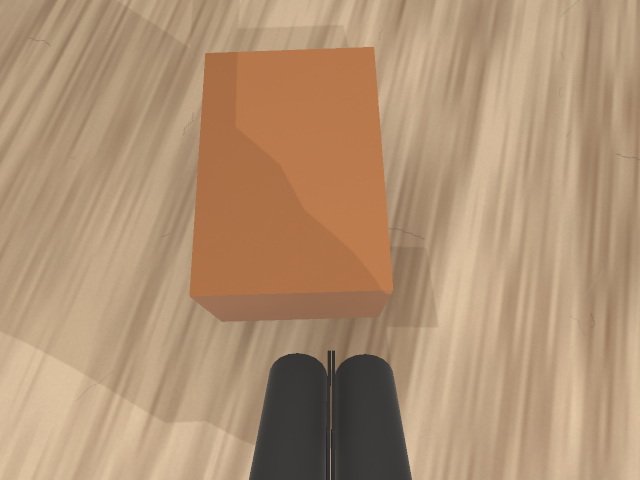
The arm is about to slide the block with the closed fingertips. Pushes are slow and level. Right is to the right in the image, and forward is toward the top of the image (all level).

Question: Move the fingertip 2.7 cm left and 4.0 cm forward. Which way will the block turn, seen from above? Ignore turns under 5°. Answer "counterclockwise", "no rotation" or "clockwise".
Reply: clockwise
